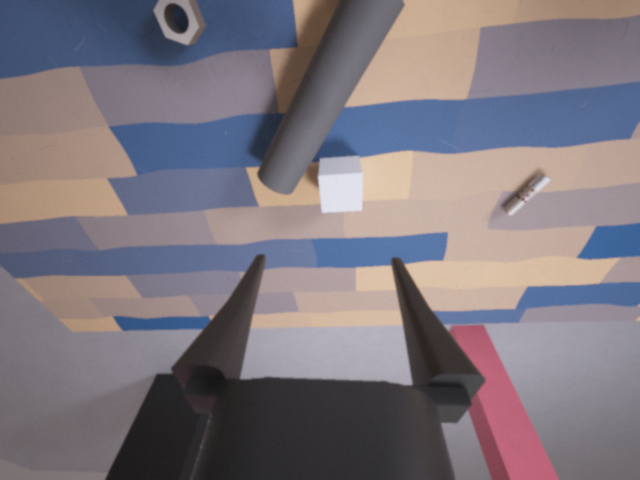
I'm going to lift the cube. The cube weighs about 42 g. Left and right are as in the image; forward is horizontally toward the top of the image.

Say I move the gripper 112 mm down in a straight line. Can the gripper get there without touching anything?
No
